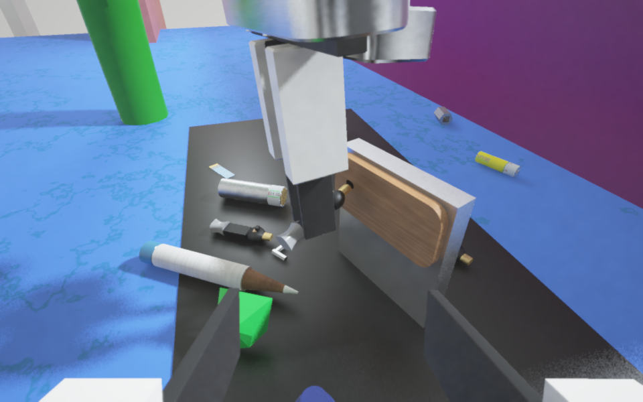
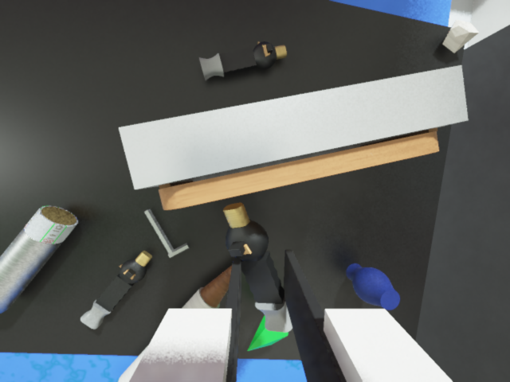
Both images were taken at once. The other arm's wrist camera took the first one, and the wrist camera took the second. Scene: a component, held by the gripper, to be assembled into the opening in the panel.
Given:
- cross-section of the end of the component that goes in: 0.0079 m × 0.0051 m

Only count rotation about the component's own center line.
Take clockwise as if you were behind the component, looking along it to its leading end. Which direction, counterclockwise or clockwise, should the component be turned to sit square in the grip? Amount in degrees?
Clockwise, 21°
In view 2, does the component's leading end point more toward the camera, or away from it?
Toward
